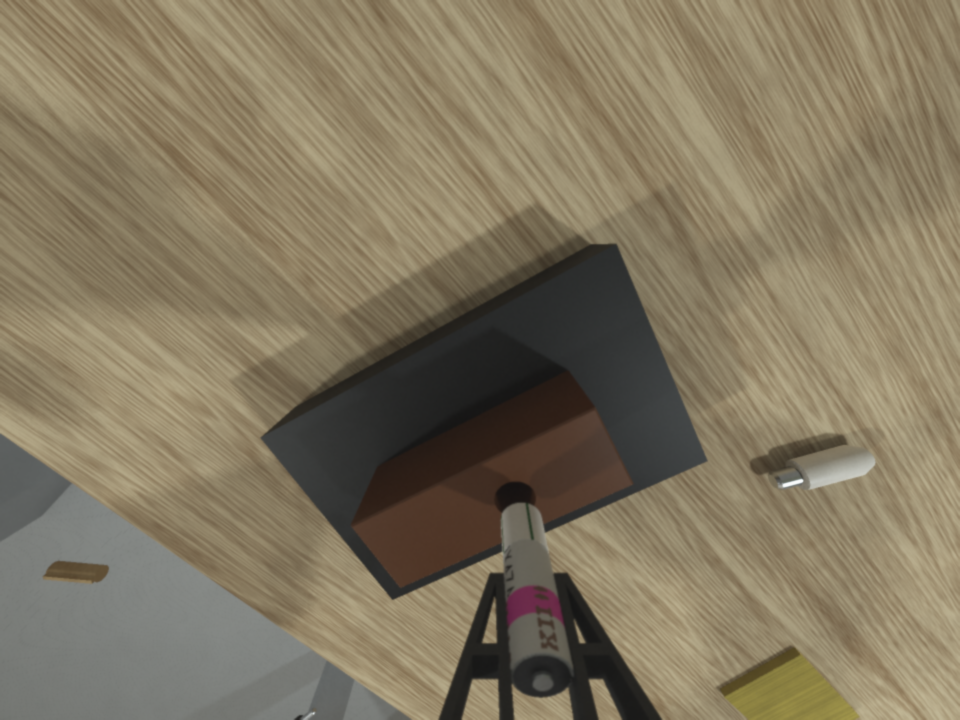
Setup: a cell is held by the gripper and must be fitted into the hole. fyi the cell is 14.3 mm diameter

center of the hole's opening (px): x=515, y=499
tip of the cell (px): x=521, y=519
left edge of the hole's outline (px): x=494, y=502
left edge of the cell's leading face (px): x=500, y=521
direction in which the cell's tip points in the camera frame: [0.01, -0.30, 0.96]
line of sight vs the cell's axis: 40.6°
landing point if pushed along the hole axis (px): x=518, y=500
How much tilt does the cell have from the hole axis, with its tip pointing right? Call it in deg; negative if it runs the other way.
1.0
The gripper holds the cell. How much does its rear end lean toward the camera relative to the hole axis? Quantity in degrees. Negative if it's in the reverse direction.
0.2
